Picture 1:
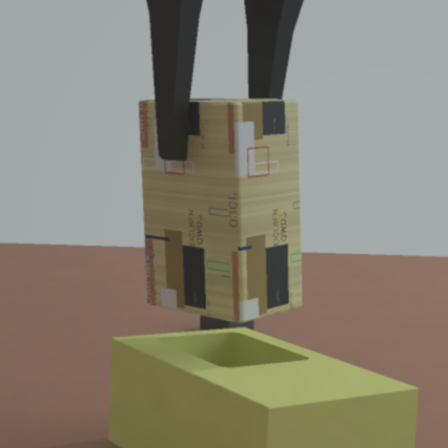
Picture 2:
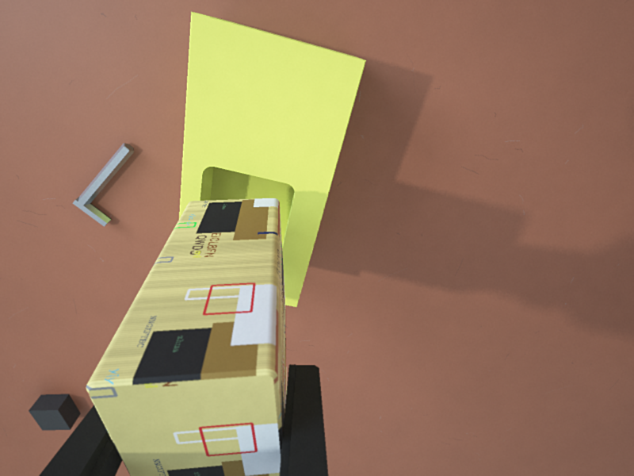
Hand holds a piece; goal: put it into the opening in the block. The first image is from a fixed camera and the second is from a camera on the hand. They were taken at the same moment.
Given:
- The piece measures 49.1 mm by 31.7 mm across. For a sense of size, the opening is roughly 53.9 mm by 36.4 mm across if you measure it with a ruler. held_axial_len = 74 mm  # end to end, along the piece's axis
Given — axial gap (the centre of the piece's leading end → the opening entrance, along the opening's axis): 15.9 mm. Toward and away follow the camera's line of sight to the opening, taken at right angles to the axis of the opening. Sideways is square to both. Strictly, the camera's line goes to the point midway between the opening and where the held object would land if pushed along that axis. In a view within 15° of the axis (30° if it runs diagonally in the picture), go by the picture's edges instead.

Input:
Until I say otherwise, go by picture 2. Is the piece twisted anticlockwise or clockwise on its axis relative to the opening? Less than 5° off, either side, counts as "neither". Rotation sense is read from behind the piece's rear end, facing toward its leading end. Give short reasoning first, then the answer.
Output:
Across its leading end, its midline runs from [201, 259] to [280, 255]
Matched to the opening, that would run from [200, 251] to [280, 263]
So it's rolled about 14° anticlockwise
Answer: Anticlockwise
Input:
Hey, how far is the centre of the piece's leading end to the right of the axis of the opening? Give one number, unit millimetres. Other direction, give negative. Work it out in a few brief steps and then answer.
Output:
Leading end at [241, 257], opening at [241, 234]
Gap along the axis ≈ 15.9 mm
Pushed straight in, it lands at [248, 237]
Its miss has a component of 7.7 px to the right
Scale that way ≈ 2.41 px/mm
Offset = 7.7 / 2.41 = 3.2 mm
Answer: 3.2
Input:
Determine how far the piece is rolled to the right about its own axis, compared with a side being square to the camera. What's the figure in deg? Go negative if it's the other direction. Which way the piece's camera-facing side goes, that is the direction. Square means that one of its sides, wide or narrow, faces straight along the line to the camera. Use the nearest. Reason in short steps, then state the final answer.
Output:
Across its leading end, its midline runs from [201, 259] to [280, 255]
Square to the camera, that would run from [200, 251] to [280, 263]
So it's rolled about 15° to the left
Answer: -15
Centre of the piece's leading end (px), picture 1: [224, 305]
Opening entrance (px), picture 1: [230, 348]
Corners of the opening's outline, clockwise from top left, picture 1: [151, 338], [236, 331], [314, 359], [224, 368]
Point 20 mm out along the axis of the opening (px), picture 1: [233, 294]
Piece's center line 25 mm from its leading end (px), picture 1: [222, 237]
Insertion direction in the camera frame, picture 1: [-0.06, 0.99, 0.11]
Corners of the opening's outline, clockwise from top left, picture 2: [203, 164], [297, 185], [272, 292], [193, 276]
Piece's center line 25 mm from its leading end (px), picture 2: [233, 300]
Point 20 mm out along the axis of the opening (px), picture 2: [230, 260]
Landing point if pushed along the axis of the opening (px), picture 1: [222, 348]
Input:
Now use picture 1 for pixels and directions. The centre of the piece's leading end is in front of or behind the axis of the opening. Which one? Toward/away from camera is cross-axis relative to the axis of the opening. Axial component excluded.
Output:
In front
